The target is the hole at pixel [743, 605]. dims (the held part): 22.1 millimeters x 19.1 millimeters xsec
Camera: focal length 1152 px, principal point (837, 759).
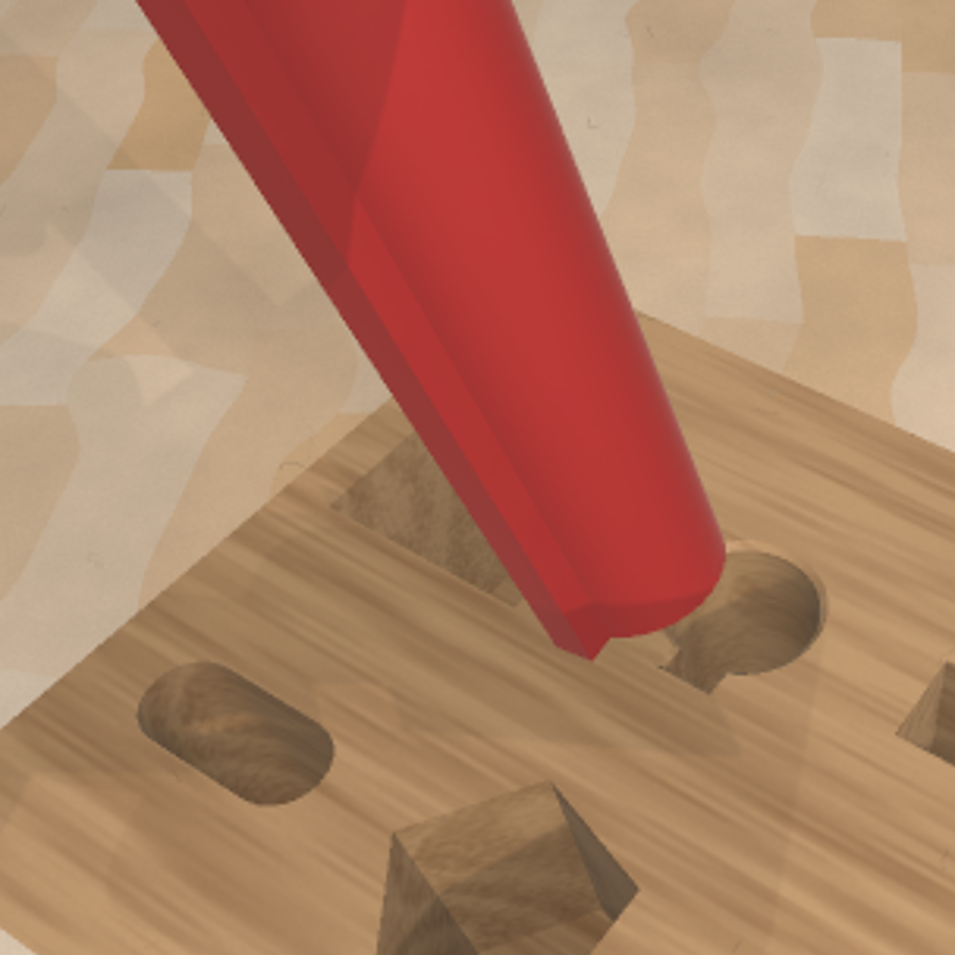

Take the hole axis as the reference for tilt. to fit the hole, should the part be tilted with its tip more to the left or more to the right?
left

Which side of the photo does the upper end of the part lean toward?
The left.

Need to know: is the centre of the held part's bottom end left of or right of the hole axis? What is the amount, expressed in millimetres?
Left, 11.5 mm

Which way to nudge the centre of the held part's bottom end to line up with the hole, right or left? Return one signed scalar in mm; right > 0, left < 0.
11.5

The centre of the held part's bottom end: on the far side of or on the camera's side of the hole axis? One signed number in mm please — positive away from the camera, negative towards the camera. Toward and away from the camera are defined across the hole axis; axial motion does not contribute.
-14.9

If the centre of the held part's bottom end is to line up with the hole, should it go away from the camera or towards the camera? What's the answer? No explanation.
Away

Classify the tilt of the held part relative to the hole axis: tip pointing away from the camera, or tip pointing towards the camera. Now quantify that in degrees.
Towards, 3°

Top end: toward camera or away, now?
away

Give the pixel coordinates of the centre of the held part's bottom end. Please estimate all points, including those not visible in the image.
(642, 570)

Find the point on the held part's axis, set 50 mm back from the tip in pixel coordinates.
(418, 121)

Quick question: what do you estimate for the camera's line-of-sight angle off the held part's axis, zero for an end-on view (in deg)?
45°

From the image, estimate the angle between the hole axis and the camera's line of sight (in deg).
38°

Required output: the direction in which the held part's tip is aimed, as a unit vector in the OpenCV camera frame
[0.18, 0.52, 0.84]

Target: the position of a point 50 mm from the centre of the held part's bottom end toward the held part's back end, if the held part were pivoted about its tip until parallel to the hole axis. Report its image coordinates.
(552, 118)

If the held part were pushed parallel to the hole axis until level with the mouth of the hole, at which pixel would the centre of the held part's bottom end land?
(669, 707)
